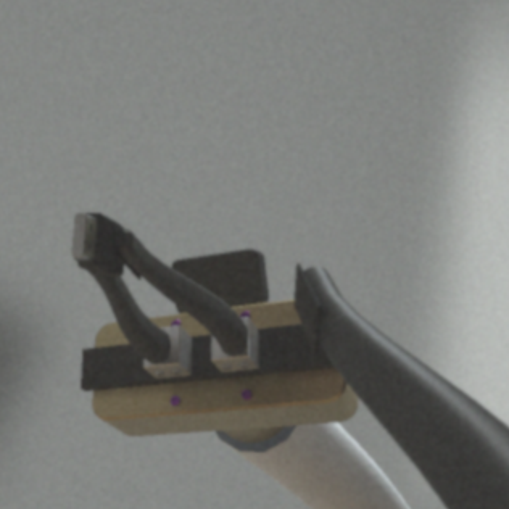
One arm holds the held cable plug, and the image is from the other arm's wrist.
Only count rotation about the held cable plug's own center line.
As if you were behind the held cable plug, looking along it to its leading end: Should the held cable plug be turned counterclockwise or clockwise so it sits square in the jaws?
Clockwise
